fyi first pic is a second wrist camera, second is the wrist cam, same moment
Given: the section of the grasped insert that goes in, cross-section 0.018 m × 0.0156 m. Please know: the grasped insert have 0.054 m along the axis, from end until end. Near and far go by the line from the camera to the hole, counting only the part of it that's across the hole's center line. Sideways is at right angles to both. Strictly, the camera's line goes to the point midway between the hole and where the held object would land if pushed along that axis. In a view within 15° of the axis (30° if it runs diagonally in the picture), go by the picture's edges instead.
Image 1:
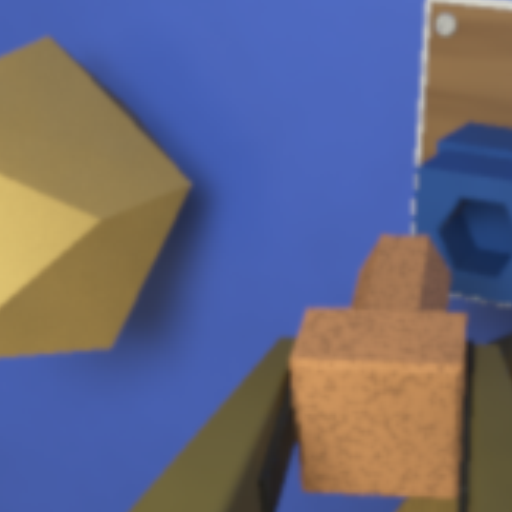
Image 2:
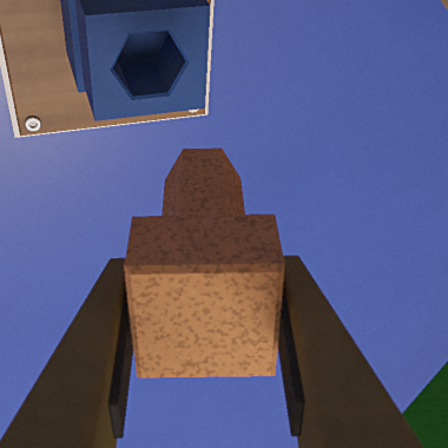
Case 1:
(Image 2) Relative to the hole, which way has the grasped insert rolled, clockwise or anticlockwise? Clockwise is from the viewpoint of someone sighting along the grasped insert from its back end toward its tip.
Anticlockwise
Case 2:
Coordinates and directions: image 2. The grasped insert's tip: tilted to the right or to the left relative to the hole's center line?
Right
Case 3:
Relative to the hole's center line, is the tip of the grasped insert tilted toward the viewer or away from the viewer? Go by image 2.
Away
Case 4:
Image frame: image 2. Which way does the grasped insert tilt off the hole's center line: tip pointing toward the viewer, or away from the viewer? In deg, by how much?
14 deg away
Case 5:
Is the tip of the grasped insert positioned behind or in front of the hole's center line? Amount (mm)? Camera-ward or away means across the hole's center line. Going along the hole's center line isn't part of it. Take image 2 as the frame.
6.7 mm behind
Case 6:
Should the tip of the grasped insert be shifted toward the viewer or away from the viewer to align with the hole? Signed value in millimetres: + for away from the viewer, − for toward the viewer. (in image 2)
-6.7
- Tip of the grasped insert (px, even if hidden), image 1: (405, 268)
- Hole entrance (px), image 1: (478, 239)
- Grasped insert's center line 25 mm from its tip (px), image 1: (394, 335)
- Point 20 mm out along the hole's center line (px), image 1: (453, 263)
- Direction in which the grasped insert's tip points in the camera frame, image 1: [0.06, -0.53, 0.84]
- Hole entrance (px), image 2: (150, 65)
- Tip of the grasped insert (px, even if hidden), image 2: (202, 176)
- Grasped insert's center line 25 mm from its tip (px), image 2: (203, 234)
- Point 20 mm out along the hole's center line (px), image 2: (167, 102)
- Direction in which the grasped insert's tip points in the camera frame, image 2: [0.00, -0.61, 0.79]
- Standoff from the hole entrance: 44.7 mm
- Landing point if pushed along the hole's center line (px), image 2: (159, 85)
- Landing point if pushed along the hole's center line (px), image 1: (470, 212)
